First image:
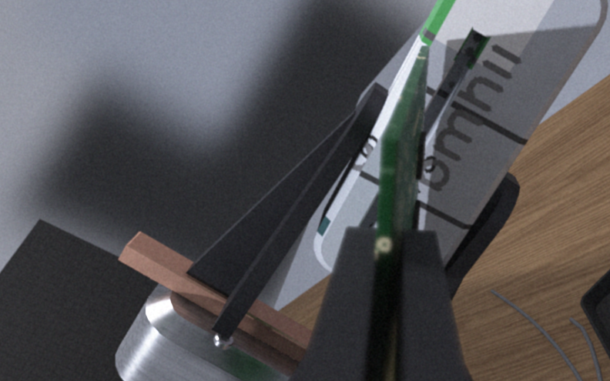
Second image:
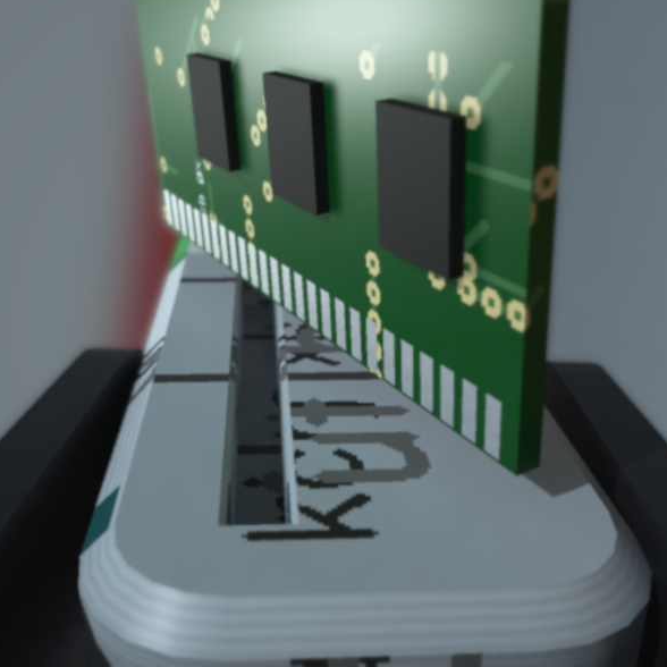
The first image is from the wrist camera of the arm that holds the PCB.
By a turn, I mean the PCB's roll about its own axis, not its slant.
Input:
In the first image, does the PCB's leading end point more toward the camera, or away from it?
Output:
away
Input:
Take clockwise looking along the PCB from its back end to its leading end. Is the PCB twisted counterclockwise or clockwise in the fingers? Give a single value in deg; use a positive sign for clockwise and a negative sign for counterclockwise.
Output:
0.6
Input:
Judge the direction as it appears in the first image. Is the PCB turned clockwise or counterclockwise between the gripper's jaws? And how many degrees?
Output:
clockwise, 0.6°
